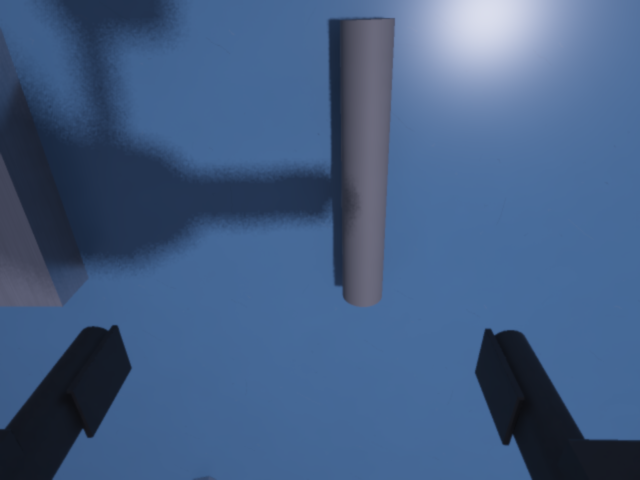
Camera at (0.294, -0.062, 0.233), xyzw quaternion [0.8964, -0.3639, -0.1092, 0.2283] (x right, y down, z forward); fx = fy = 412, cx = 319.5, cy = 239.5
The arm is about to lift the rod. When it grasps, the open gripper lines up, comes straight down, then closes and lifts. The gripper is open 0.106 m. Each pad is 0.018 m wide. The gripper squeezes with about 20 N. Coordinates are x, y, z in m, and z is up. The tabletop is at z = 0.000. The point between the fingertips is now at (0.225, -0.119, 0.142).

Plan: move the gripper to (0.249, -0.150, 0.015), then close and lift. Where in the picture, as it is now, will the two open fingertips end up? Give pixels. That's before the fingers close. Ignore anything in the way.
(290, 198) and (476, 197)

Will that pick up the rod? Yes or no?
Yes
